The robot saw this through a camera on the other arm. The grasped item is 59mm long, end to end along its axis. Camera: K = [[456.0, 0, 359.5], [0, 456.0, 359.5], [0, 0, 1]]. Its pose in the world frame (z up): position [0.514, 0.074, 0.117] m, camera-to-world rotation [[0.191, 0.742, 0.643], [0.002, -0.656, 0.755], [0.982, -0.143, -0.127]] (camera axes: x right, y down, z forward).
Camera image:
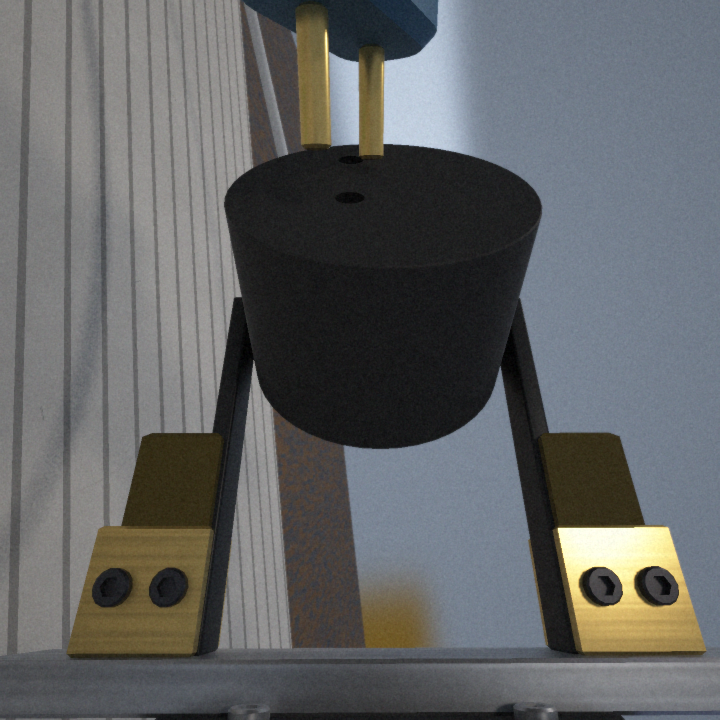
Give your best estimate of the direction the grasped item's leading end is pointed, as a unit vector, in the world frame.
[0.91, -0.37, -0.17]
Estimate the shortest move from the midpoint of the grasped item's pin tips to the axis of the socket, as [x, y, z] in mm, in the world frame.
[0.1, 4.9, 0.4]
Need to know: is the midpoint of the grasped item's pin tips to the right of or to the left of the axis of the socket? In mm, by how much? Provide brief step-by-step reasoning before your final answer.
Leading end at [346, 154], socket at [350, 177]
Gap along the axis ≈ 5.3 mm
Pushed straight in, it lands at [347, 187]
Its miss has a component of 3.2 px to the left
Scale that way ≈ 5.73 px/mm
Offset = 3.2 / 5.73 = 0.6 mm
So: 0.6 mm left
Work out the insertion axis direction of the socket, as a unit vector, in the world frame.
[0.98, 0.00, -0.20]
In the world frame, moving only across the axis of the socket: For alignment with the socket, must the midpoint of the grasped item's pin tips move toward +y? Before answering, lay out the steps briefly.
Move to the right ≈ 0.6 mm, along [0.19, 0.02, 0.98]
Move further from the camera ≈ 4.9 mm, along [0.00, 1.00, -0.02]
y: 0.6 × 0.02 + 4.9 × 1.0 = 4.9 mm
So: yes
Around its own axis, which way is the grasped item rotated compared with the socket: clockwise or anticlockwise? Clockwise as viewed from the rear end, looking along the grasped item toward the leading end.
clockwise
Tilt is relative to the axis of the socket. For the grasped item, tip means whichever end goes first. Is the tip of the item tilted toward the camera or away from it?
toward
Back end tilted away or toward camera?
away
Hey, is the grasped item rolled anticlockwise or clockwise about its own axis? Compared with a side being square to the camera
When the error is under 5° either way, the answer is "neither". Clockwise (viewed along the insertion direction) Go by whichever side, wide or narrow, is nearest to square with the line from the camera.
clockwise
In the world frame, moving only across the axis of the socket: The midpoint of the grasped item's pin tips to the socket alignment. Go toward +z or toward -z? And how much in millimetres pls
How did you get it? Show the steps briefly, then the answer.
Move to the right ≈ 0.6 mm, along [0.19, 0.02, 0.98]
Move further from the camera ≈ 4.9 mm, along [0.00, 1.00, -0.02]
z: 0.6 × 0.98 + 4.9 × -0.02 = 0.5 mm
So: 0.5 mm +z
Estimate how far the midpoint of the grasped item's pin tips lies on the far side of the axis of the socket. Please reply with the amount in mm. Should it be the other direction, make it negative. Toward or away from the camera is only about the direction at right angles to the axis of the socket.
-4.9
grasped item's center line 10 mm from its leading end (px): [345, 84]
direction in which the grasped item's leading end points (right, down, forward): [0.01, 0.94, 0.33]
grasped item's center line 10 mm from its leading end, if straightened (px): [345, 84]
